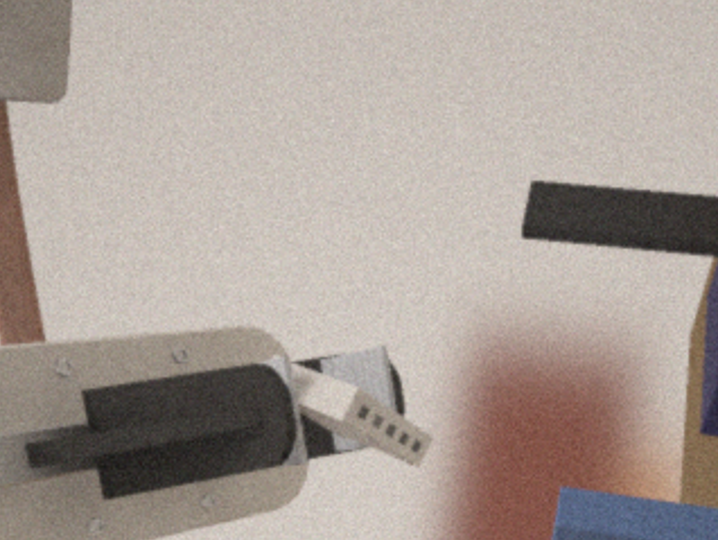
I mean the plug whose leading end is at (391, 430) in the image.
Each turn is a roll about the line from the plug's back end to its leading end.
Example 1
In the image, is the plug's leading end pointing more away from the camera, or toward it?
Toward
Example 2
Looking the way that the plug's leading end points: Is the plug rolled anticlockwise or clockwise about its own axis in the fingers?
Anticlockwise
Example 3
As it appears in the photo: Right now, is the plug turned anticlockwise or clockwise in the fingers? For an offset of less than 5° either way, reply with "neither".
Clockwise
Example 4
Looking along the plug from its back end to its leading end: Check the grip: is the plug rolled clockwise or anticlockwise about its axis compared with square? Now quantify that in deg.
32° anticlockwise
